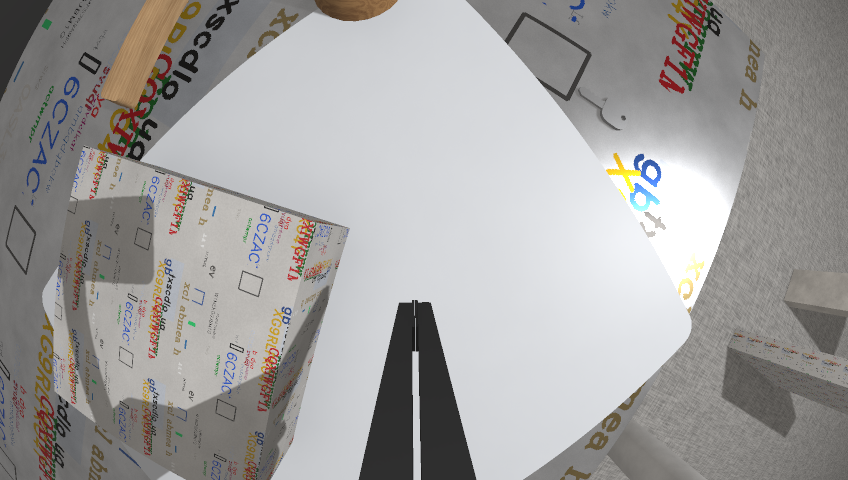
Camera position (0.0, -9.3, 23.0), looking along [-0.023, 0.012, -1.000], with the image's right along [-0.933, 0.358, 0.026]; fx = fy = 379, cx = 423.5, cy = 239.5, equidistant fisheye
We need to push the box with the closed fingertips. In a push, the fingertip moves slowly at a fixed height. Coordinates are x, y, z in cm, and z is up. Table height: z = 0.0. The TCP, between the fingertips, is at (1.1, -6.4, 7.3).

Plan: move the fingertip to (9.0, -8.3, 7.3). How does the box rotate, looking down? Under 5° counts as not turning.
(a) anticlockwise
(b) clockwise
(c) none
c

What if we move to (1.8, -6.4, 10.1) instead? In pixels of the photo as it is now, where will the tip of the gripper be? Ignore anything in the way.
(397, 334)

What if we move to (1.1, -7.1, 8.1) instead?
(408, 301)

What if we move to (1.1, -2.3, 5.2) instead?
(444, 378)

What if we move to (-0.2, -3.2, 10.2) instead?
(479, 394)

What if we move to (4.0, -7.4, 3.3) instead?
(357, 299)

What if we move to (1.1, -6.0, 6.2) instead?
(417, 315)

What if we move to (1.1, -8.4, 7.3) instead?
(397, 269)

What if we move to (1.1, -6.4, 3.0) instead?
(414, 297)
